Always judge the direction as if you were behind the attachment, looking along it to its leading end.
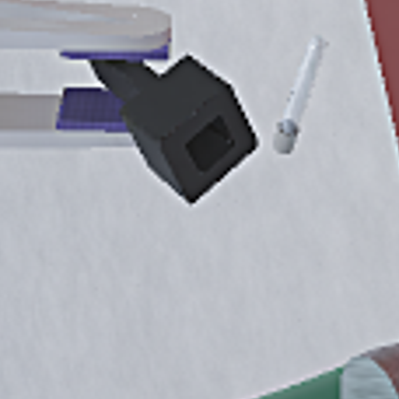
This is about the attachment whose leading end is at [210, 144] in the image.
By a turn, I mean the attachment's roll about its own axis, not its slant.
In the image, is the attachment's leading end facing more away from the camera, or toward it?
toward
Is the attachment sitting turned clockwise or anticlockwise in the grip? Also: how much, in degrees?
clockwise, 30 degrees
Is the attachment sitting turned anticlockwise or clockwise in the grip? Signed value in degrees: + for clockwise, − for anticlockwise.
30
